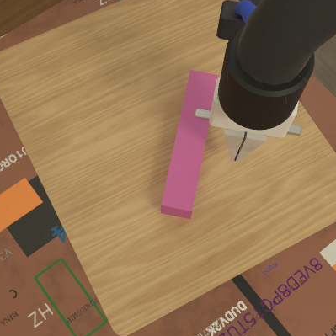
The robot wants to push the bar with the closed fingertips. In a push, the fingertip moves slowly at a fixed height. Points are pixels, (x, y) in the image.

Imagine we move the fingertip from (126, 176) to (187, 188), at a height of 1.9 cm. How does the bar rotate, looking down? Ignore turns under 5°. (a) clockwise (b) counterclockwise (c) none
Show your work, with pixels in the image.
In the image, it goes mostly right.
The center of mass is at (190, 142).
The push's line passes below the center of mass.
Pushing right, below the center of mass, turns it counterclockwise.
Answer: b
